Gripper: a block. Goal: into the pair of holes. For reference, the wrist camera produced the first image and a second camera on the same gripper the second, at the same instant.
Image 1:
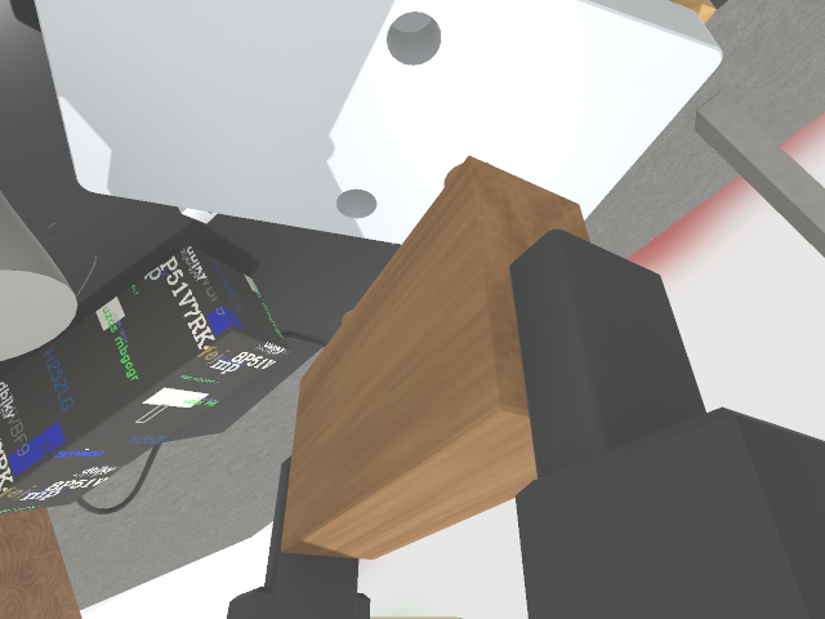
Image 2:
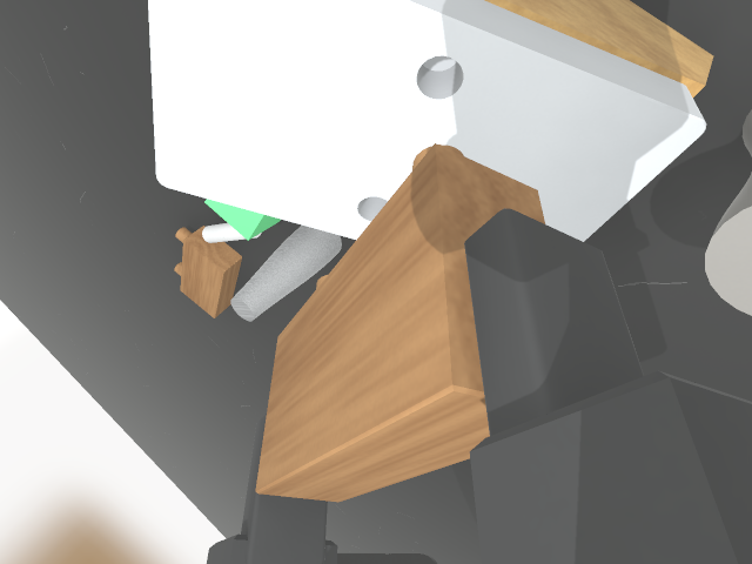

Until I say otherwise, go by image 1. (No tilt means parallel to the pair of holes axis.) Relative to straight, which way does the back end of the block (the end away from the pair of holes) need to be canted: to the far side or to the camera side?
Far side

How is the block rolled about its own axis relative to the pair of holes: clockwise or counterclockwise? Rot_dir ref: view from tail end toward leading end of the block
clockwise

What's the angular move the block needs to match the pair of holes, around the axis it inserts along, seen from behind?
9 degrees counterclockwise

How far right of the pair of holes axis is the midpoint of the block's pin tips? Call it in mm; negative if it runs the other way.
3.7

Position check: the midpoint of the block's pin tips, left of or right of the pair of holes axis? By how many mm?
right, 3.7 mm

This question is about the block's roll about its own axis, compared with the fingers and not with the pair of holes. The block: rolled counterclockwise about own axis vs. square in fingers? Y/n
yes

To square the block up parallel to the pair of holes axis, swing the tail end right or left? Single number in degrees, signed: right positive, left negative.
3

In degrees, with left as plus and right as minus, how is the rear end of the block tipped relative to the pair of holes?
+3°

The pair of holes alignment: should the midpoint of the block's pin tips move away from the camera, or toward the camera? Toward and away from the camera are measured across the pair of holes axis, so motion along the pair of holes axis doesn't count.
toward

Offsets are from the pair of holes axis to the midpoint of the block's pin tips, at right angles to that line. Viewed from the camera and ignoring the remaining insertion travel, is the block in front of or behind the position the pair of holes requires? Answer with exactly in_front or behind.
behind

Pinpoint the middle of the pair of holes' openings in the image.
(381, 134)

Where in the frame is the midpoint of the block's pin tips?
(409, 260)

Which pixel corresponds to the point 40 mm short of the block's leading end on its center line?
(413, 479)

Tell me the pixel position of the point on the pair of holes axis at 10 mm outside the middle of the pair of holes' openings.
(382, 167)

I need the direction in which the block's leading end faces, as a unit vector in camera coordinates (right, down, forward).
[-0.02, -0.81, 0.58]

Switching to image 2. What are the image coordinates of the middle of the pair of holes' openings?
(402, 153)

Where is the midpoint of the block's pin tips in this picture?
(379, 232)

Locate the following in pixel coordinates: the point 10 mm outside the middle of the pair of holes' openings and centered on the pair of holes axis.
(401, 181)

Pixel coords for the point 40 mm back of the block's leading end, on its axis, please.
(375, 437)

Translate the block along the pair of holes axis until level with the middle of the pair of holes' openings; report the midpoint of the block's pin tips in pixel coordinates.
(387, 137)

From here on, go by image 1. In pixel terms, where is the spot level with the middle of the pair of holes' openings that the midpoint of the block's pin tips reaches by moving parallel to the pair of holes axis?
(399, 150)

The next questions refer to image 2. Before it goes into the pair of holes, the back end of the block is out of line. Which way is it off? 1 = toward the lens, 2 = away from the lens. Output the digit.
2

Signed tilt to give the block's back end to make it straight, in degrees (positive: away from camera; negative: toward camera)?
-2°
